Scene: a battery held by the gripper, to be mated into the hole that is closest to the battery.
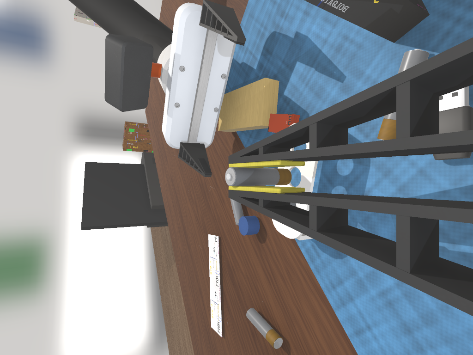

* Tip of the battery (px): [285, 176]
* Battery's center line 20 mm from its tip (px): [262, 176]
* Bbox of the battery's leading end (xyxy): [280, 169, 291, 184]
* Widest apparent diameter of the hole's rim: 20 px
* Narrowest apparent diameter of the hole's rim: 14 px
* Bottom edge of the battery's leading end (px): [285, 184]
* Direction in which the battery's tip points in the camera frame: [0.82, 0.00, 0.58]
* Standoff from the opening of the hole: 8 mm
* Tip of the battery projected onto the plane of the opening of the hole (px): [295, 177]
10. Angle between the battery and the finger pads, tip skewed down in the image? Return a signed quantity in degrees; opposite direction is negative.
0
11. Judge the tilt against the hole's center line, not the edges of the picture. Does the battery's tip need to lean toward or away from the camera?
It needs to lean toward the camera.
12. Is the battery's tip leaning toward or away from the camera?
It's leaning away from the camera.
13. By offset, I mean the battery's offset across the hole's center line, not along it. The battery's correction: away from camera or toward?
Away from the camera.
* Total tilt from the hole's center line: 7°
